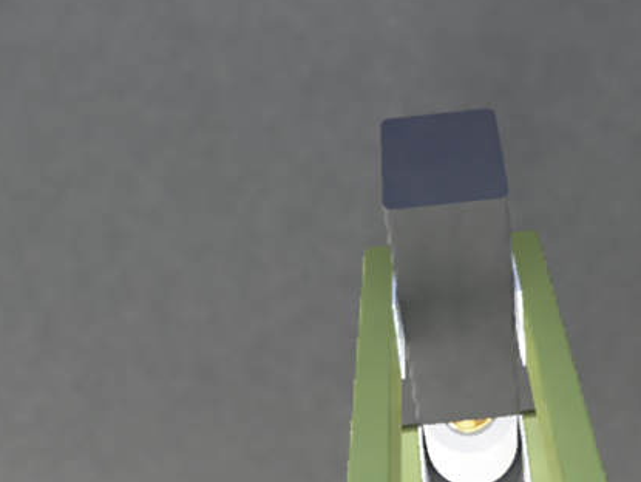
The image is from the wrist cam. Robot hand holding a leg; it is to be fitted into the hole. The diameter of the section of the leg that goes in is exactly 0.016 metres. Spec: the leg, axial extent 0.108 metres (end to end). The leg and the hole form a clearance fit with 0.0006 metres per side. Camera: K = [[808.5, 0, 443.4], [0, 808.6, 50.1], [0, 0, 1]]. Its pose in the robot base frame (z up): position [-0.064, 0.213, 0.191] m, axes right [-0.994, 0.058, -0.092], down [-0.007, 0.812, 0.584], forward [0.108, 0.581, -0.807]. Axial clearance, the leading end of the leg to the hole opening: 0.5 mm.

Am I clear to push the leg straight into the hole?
Yes. It's lined up and straight, so push it straight in.

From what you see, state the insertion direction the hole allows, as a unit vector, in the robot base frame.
[0.00, 1.00, -0.09]

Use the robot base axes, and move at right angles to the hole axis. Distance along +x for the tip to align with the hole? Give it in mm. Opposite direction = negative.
-0.2

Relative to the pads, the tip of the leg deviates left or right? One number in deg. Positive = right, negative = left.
0.2

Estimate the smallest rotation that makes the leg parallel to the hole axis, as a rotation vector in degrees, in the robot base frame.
[0, 0, 0]

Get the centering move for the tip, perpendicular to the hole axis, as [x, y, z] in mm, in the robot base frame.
[-0.2, 0.0, 0.0]
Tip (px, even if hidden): (468, 405)
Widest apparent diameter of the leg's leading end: 50 px
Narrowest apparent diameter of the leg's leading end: 49 px
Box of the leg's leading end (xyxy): [443, 381, 493, 431]
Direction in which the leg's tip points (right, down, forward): [0.07, 0.75, 0.65]
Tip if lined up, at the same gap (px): (468, 405)
